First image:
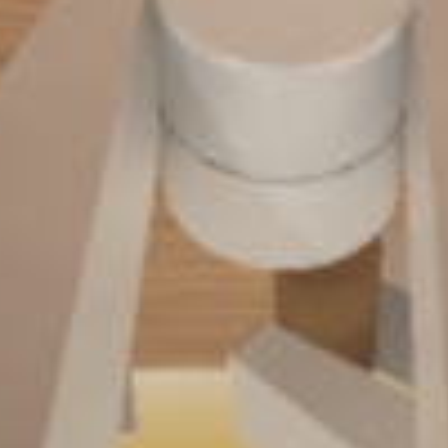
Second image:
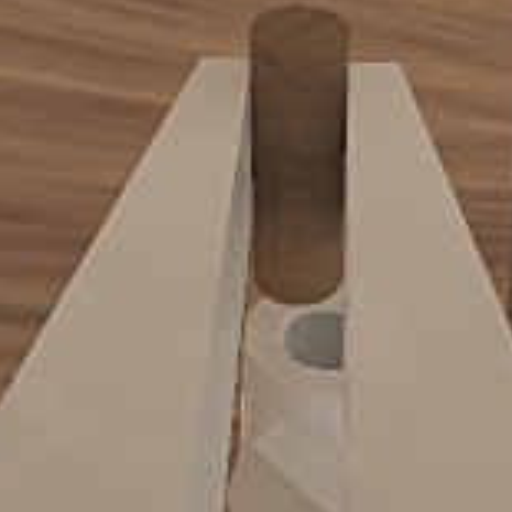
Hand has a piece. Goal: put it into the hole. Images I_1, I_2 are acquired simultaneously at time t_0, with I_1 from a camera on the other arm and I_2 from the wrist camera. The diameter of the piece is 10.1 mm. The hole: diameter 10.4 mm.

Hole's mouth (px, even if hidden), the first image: (281, 177)
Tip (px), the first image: (327, 245)
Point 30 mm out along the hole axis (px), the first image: (278, 364)
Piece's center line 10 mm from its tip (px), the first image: (326, 302)
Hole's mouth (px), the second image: (326, 335)
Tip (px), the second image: (298, 276)
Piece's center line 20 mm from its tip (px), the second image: (298, 138)
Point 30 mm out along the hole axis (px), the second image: (345, 144)
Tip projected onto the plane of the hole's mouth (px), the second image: (293, 347)
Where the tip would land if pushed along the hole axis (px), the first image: (331, 162)
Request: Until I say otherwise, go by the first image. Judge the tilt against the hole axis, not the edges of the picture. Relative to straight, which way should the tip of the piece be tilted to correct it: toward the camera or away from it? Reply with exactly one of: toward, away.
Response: away
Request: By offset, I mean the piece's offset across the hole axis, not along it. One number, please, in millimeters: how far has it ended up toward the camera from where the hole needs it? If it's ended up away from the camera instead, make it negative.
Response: -2 mm
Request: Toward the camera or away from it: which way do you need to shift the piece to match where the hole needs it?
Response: Toward
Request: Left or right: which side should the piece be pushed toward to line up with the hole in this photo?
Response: left
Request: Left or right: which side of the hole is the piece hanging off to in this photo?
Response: right
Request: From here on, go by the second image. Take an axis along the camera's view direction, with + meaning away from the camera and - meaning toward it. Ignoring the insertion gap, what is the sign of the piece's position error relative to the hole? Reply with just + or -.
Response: -
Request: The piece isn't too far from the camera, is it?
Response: No, it isn't.
